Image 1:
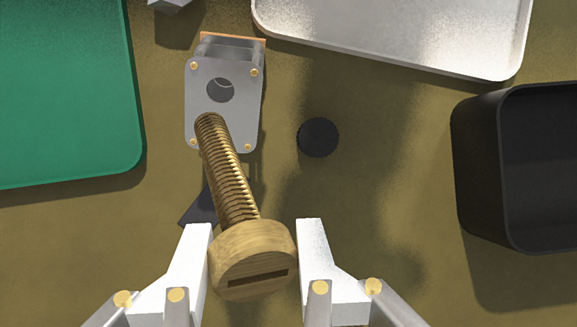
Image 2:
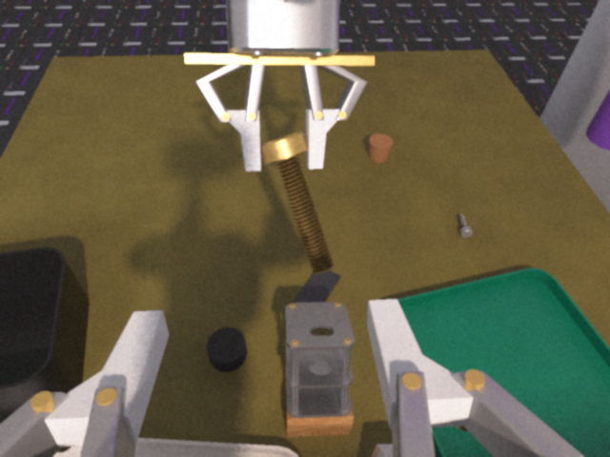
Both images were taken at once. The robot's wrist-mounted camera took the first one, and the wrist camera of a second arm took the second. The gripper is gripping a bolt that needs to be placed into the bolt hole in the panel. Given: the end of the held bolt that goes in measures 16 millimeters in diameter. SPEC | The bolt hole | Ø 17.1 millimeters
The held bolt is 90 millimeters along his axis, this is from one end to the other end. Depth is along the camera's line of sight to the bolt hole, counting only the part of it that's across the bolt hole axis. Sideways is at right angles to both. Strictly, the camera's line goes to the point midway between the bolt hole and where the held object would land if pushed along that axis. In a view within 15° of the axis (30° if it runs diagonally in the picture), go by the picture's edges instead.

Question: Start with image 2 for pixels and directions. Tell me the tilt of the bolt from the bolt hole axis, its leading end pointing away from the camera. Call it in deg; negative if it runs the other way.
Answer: -6

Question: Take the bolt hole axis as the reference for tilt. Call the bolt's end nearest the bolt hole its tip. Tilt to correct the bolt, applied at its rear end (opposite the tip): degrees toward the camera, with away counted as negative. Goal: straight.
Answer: 6°

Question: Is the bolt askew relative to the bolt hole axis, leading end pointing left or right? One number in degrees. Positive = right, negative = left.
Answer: 19

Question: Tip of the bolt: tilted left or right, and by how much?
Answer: Right by 19°
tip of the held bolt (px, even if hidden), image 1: x=209, y=124
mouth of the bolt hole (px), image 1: x=220, y=91
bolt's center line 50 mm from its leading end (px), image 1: x=231, y=193
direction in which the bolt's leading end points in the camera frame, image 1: [-0.32, -0.62, 0.72]
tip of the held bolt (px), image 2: x=323, y=269
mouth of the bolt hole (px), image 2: x=321, y=331
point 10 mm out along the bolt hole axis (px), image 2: x=322, y=318
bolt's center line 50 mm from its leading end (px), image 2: x=300, y=199
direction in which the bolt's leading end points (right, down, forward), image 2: [0.31, 0.93, 0.20]
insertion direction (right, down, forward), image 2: [-0.01, 0.95, 0.33]
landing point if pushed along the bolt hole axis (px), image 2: x=322, y=330
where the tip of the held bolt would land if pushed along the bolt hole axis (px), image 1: x=219, y=91

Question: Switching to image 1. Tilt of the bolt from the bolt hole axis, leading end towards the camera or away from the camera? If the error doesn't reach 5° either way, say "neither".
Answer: neither
